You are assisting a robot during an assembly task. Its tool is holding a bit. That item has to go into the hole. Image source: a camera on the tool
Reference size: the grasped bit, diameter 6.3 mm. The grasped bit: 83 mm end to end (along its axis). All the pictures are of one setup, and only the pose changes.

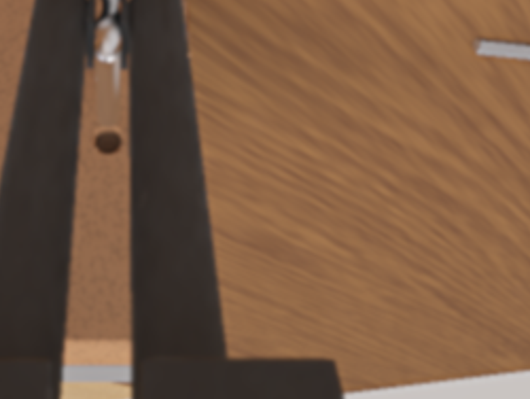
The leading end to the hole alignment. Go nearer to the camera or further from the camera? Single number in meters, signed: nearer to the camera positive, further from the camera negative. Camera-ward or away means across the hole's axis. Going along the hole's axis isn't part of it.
0.0004
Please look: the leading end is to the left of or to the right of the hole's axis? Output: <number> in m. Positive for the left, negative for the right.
-0.0001
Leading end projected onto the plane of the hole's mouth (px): [108, 138]

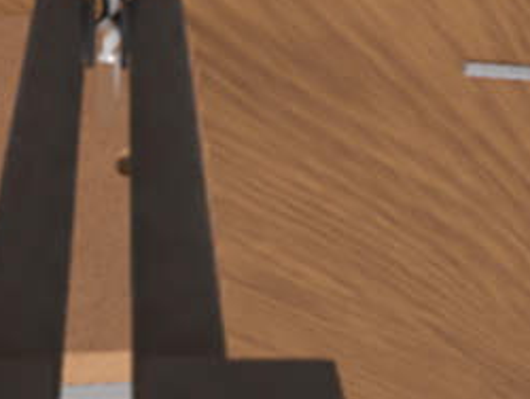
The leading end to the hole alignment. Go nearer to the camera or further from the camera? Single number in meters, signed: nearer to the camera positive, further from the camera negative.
-0.0021
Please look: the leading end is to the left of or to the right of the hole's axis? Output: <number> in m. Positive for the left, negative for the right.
0.0064
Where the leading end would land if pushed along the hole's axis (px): [107, 169]
